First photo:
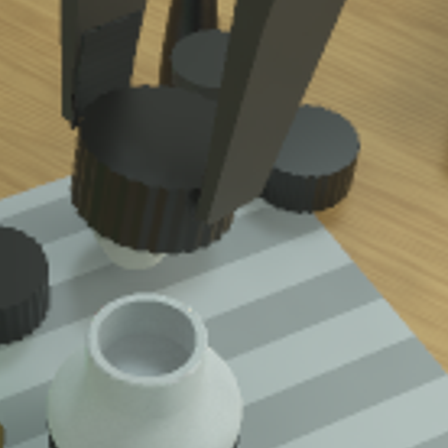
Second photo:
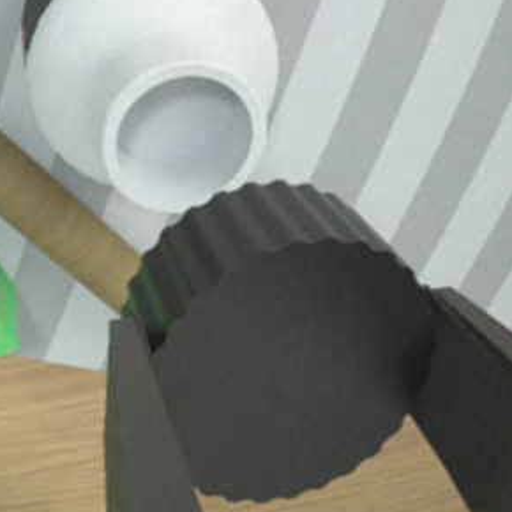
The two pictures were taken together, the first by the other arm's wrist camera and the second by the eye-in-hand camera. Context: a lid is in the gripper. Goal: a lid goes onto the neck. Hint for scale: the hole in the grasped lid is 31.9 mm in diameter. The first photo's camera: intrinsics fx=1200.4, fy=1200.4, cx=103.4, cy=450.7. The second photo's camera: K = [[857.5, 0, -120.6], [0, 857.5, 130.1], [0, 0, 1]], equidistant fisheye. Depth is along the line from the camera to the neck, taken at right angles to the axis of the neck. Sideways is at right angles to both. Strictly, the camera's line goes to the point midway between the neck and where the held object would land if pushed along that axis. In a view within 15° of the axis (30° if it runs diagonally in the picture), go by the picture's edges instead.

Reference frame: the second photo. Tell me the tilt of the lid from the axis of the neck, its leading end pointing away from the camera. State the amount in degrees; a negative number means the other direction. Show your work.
If it were straight, the lid would be seen about 43° from end-on
It's seen about 35° from end-on
Its back end leans 43 - 35 = 8° toward the camera, so its leading end points away from the camera
=> 8
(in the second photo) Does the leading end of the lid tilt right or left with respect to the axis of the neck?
left
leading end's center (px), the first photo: (152, 199)
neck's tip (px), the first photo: (146, 337)
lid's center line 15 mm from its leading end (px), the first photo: (164, 143)
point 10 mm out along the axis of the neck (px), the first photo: (147, 311)
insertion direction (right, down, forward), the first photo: [0.01, 0.57, 0.82]
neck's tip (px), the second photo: (185, 141)
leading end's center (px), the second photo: (255, 310)
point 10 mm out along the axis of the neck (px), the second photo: (197, 170)
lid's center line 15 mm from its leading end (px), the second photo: (290, 373)
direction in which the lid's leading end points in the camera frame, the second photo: [0.10, -0.31, 0.95]
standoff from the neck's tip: 47.7 mm
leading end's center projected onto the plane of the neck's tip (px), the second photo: (185, 140)
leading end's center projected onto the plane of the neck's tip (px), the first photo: (147, 337)
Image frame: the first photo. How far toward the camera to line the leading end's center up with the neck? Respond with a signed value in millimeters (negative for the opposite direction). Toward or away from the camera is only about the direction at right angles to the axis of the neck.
0.2
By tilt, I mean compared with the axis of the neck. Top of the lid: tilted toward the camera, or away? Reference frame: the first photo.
Away
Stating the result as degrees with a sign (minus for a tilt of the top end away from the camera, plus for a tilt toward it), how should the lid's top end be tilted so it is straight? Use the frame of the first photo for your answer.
+6°
